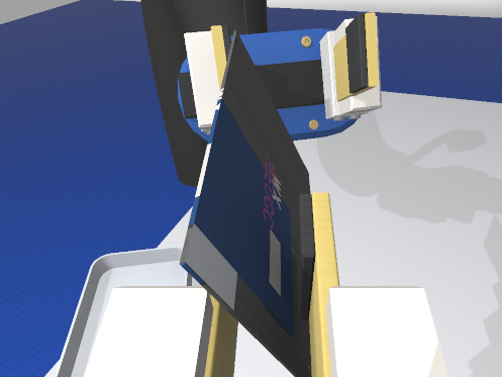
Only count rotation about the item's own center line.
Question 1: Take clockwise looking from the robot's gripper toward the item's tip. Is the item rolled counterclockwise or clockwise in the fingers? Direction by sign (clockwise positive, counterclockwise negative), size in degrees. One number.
-24.7

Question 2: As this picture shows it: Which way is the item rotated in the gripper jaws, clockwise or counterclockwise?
counterclockwise

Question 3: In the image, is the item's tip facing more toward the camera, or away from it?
away

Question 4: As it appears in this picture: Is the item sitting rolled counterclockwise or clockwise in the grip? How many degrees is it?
counterclockwise, 24.7 degrees

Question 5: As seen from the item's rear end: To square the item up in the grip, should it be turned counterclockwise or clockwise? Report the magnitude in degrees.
clockwise, 24.7 degrees
